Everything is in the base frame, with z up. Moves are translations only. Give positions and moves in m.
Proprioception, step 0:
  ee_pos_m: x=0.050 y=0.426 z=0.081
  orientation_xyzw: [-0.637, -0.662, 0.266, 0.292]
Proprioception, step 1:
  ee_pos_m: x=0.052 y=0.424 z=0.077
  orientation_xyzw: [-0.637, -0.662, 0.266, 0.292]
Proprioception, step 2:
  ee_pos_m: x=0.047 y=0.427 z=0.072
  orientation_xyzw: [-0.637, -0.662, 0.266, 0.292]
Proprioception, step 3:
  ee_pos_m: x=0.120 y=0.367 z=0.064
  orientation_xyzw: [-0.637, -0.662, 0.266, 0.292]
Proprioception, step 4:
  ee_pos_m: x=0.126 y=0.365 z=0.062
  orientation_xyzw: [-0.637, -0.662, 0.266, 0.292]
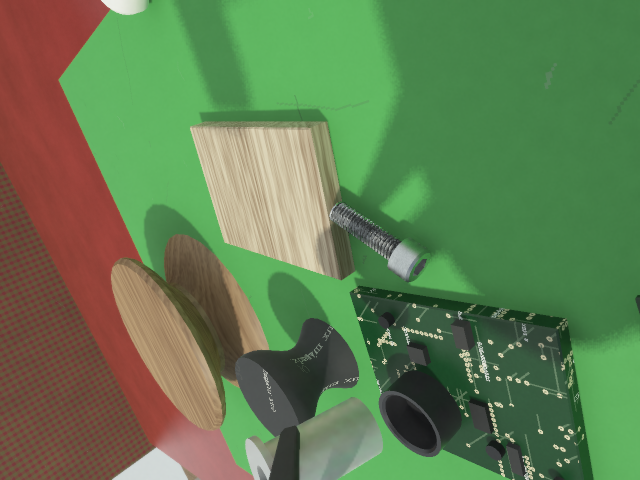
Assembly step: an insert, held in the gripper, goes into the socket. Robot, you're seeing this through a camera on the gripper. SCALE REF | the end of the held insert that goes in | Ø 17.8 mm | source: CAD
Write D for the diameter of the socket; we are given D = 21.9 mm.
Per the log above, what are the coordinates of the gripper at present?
x=0.126 y=0.365 z=0.062
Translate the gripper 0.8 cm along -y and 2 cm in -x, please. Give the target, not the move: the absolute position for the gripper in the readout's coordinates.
x=0.106 y=0.357 z=0.062
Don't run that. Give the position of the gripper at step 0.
x=0.050 y=0.426 z=0.081
